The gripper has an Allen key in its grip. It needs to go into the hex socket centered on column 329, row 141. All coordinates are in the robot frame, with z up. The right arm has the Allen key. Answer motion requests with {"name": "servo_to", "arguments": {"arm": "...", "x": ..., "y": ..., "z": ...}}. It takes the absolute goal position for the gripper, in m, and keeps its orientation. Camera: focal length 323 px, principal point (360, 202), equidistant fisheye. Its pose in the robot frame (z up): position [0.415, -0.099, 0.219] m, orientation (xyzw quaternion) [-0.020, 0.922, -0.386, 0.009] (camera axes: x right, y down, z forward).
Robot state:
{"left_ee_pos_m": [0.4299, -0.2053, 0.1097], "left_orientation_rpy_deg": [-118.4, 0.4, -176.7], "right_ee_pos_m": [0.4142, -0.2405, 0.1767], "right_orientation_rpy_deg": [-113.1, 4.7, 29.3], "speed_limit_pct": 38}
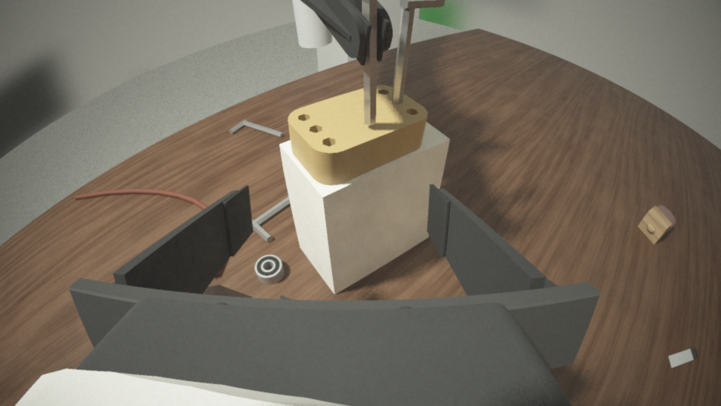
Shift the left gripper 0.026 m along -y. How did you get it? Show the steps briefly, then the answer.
Now at [0.4299, -0.2053, 0.1097]
Move by [0.0000, -0.0260, 0.0000]
x: 0.4299 + 0.0000 = 0.4299
y: -0.2053 - 0.0260 = -0.2313
z: 0.1097 + 0.0000 = 0.1097
=> {"name": "servo_to", "arguments": {"arm": "left", "x": 0.4299, "y": -0.2313, "z": 0.1097}}
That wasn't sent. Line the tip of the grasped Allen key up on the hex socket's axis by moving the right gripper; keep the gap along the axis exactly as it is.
{"name": "servo_to", "arguments": {"arm": "right", "x": 0.4348, "y": -0.2249, "z": 0.1767}}
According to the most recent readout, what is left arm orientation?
[-118.4, 0.4, -176.7]
